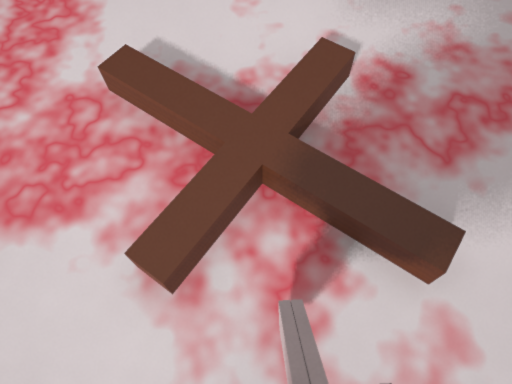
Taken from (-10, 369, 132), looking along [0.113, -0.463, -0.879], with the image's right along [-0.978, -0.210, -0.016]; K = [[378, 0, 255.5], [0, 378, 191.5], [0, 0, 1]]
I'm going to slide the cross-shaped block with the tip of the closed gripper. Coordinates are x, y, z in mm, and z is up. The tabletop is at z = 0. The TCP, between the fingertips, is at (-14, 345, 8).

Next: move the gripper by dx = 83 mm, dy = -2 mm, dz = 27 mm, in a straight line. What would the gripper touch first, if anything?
Nothing
